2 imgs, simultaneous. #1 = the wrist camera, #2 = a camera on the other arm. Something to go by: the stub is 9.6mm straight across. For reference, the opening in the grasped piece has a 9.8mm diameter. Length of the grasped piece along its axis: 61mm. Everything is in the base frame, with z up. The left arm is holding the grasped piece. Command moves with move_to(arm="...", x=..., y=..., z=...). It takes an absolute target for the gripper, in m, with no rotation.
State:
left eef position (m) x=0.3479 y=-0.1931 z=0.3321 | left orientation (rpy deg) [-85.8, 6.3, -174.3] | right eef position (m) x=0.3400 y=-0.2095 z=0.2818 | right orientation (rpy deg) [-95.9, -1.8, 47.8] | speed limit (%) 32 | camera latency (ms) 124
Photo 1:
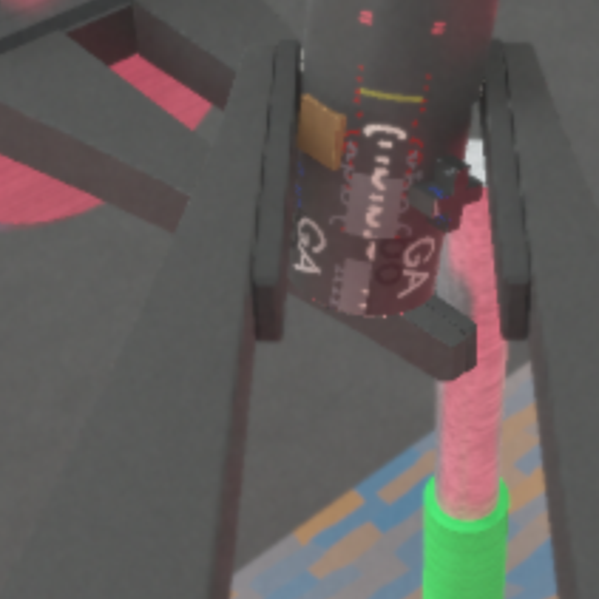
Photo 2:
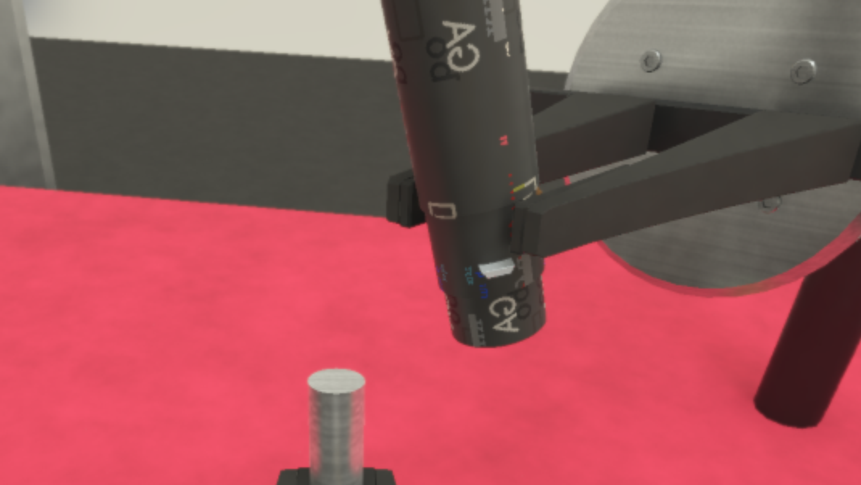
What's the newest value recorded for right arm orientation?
[-95.9, -1.8, 47.8]
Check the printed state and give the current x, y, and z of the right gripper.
x=0.3400 y=-0.2095 z=0.2818
